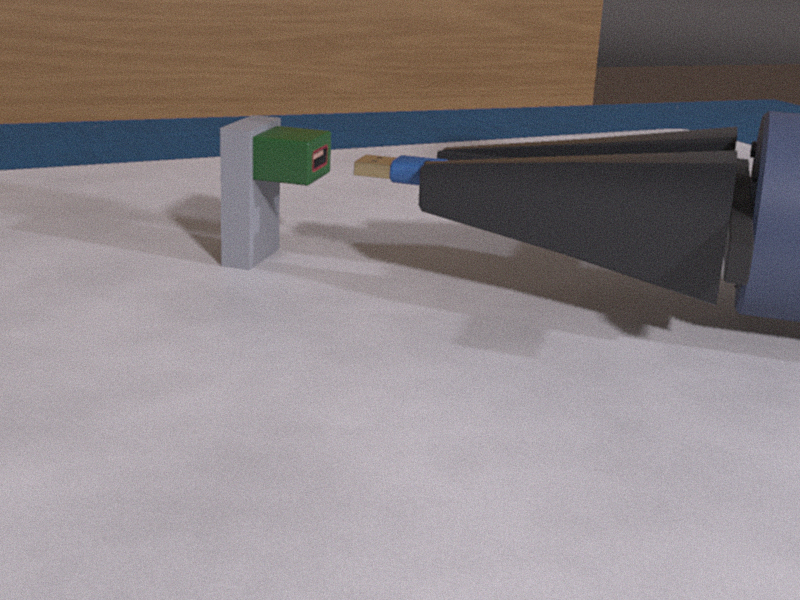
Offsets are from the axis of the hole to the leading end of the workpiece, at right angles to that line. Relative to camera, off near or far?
Near
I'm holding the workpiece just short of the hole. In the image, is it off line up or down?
down
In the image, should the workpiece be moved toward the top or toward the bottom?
Top
